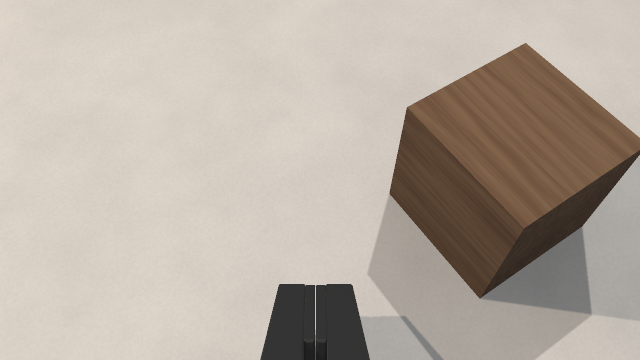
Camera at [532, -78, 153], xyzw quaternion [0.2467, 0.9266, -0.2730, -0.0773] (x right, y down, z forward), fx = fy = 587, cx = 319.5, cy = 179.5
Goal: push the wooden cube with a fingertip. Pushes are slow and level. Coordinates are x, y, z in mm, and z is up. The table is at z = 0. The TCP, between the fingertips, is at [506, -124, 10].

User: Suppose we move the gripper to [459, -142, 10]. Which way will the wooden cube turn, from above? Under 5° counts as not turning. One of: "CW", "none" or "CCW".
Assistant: CW
